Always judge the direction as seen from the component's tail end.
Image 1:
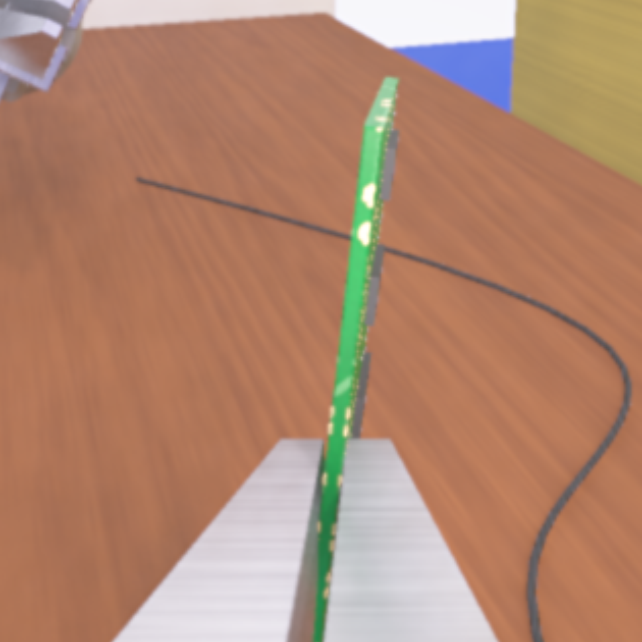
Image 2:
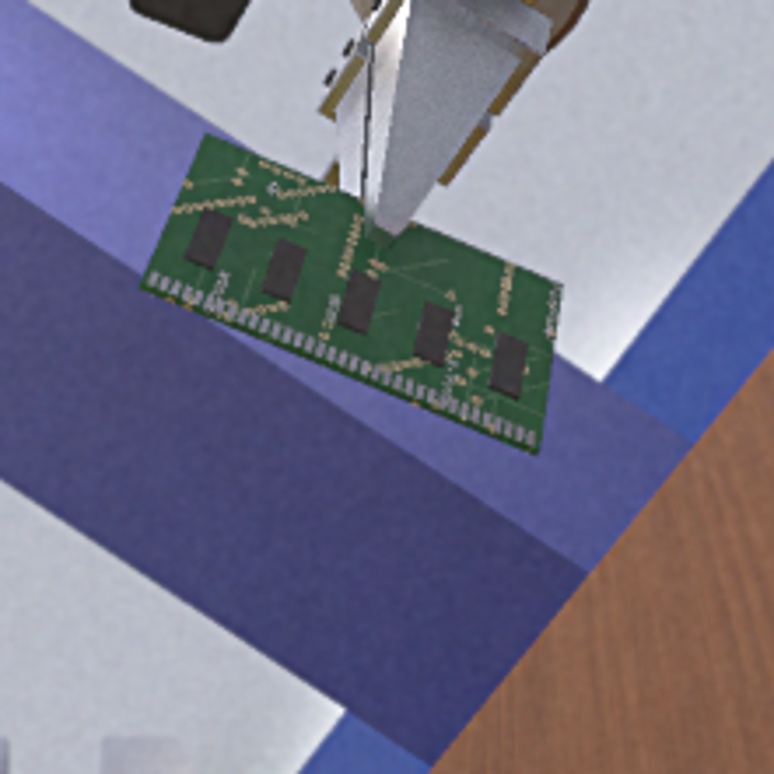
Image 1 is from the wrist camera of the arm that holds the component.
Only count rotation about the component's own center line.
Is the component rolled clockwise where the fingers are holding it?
Yes
